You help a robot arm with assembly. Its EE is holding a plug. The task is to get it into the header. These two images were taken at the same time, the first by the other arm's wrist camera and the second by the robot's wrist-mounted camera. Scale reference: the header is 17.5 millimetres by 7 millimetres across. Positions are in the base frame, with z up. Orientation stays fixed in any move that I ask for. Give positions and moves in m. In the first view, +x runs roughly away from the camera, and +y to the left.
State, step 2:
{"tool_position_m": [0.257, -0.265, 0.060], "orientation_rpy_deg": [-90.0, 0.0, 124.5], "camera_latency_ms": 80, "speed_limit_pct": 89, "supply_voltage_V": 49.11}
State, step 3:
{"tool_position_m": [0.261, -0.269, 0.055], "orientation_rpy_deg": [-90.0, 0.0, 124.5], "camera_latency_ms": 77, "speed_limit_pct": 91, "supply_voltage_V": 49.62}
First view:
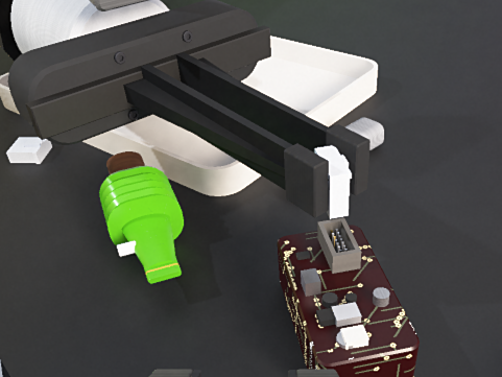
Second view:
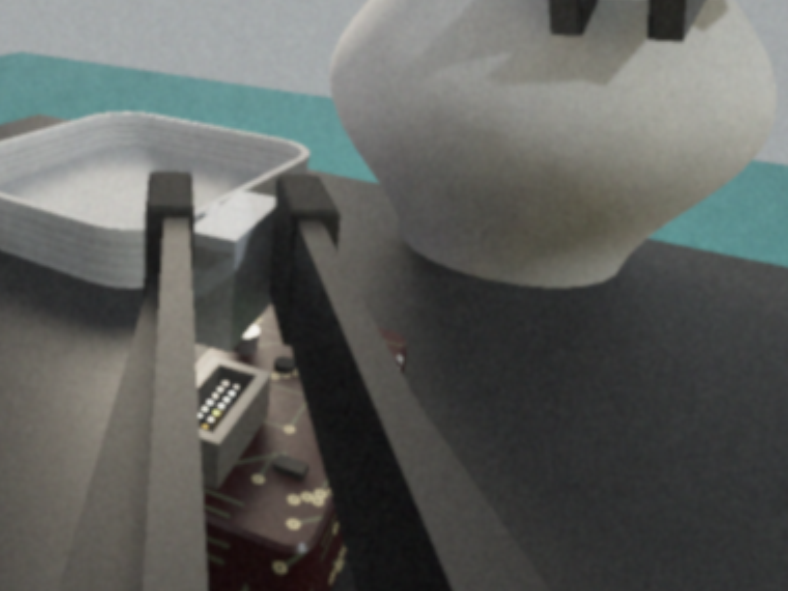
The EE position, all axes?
[0.261, -0.269, 0.055]
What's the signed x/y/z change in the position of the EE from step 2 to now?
[0.004, -0.004, -0.005]
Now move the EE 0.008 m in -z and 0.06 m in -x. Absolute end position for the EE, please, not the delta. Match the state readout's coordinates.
[0.201, -0.269, 0.047]
